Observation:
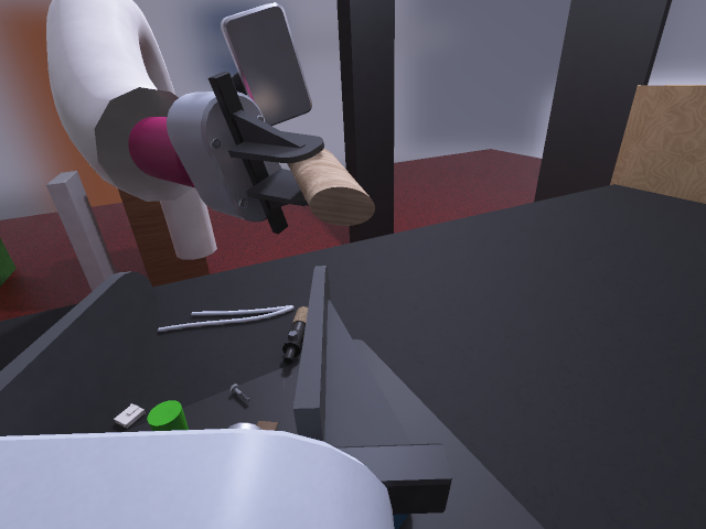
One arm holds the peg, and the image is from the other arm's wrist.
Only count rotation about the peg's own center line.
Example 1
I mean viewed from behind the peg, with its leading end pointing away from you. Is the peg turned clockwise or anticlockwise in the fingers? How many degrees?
Anticlockwise, 30 degrees
